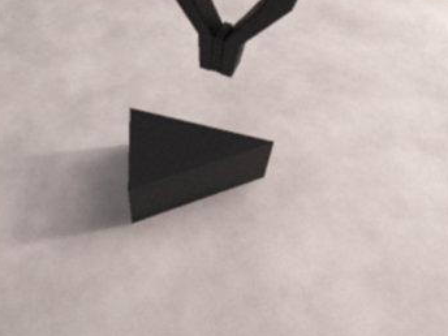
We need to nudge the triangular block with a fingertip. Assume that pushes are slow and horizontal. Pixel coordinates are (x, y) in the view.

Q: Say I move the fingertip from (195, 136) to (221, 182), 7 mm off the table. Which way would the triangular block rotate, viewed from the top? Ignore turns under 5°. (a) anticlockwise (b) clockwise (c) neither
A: b
